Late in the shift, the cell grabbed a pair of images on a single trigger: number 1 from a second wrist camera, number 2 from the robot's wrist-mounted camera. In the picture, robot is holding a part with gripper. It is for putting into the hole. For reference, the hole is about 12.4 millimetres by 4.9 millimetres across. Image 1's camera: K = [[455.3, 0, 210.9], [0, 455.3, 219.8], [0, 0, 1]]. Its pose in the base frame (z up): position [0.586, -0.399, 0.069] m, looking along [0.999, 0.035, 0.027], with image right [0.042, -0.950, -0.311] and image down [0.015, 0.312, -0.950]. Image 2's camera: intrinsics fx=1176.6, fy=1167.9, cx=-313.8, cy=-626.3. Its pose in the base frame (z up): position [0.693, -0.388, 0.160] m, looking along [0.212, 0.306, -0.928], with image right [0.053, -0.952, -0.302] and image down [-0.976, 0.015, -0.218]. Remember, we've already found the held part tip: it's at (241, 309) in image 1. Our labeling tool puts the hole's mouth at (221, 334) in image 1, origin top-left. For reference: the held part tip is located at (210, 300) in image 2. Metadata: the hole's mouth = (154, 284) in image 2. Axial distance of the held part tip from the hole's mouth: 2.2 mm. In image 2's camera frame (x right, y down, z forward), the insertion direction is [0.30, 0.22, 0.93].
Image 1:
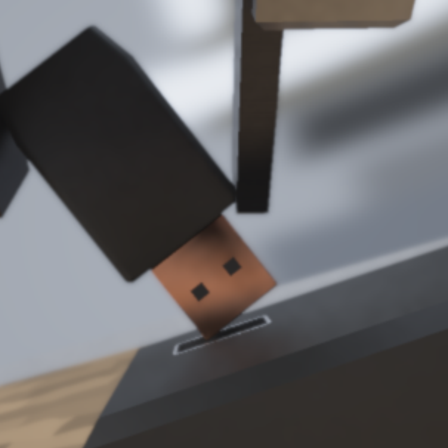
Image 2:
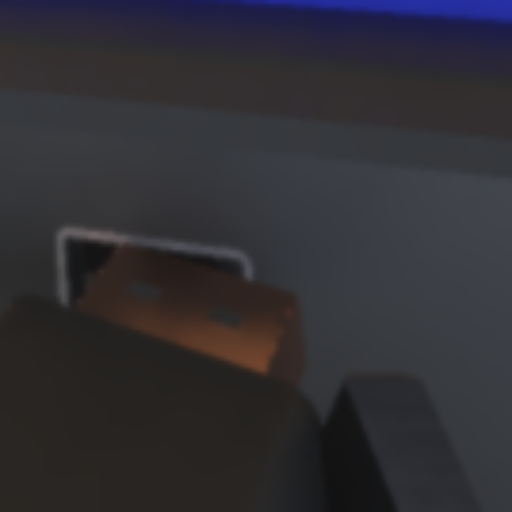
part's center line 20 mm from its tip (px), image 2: (117, 470)
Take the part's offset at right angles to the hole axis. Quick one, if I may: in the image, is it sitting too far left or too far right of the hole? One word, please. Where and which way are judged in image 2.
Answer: right
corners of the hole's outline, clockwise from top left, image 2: (62, 234), (243, 258), (251, 337), (68, 309)
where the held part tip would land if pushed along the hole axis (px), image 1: (246, 325)
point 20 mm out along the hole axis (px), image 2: (177, 460)
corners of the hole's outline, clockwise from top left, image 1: (178, 344), (263, 316), (268, 323), (176, 354)
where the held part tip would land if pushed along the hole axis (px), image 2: (206, 284)
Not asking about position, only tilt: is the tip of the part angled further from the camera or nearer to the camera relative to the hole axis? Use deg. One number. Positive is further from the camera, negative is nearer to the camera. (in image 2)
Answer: -1.1
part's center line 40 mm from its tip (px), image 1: (55, 74)
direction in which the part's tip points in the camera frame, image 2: [0.61, 0.13, 0.78]
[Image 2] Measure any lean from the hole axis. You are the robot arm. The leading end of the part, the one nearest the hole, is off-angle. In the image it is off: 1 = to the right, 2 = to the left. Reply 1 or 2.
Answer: 1
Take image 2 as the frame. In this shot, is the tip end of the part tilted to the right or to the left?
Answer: It's tilted to the right.
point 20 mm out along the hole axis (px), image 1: (175, 193)
